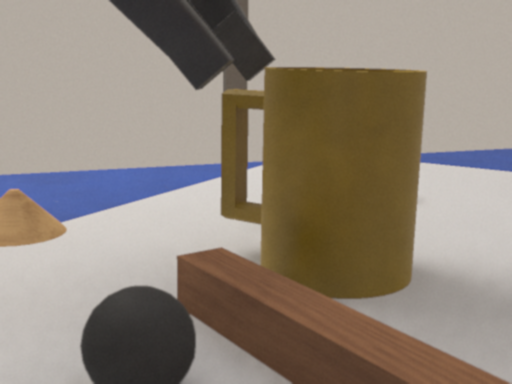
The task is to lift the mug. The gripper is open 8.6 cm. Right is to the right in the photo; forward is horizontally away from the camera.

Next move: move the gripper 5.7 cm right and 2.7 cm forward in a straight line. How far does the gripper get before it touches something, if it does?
About 2.8 cm
